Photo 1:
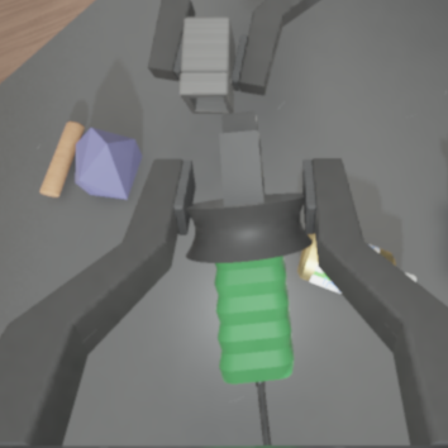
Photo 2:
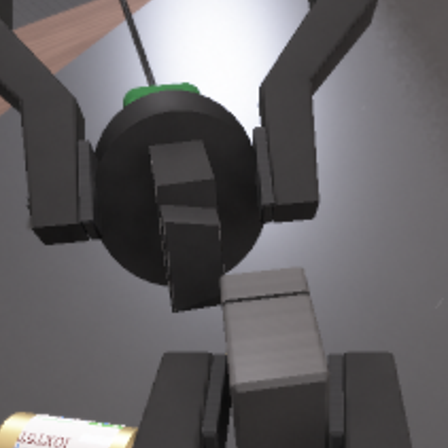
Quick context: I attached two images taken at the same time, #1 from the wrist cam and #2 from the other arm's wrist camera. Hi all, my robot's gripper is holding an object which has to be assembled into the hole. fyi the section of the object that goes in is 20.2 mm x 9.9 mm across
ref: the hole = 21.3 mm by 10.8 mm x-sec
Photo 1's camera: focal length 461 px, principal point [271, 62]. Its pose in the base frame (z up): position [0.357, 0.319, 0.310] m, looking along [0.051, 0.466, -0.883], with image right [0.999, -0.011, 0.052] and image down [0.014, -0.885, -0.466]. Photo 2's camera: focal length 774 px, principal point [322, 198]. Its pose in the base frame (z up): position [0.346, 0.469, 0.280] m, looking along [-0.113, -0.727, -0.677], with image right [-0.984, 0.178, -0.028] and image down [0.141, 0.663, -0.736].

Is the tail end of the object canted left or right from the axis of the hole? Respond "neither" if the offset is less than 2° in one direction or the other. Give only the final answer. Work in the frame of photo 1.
Right

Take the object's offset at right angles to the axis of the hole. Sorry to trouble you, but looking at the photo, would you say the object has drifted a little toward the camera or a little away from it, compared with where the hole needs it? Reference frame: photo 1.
toward

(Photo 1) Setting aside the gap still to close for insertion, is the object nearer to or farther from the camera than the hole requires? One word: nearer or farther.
nearer

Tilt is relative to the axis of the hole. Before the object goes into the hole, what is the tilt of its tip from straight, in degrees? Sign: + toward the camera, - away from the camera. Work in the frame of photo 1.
+7°

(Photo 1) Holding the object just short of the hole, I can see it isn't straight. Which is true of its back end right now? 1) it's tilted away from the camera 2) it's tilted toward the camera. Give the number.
1
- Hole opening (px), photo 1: [208, 105]
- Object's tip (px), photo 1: [240, 115]
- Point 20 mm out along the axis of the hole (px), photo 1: [205, 166]
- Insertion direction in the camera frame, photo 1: [0.00, -0.94, 0.34]
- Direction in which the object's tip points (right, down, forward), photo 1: [-0.09, -0.97, 0.22]
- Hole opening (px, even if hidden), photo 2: [264, 323]
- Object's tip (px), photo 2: [196, 264]
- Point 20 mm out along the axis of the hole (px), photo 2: [254, 257]
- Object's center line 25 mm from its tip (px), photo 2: [182, 203]
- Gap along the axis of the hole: 6.2 mm
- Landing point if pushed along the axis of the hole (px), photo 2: [197, 285]
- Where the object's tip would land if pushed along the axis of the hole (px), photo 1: [240, 96]

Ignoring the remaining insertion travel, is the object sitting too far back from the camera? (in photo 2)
No.

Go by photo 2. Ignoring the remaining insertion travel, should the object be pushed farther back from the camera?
Yes.
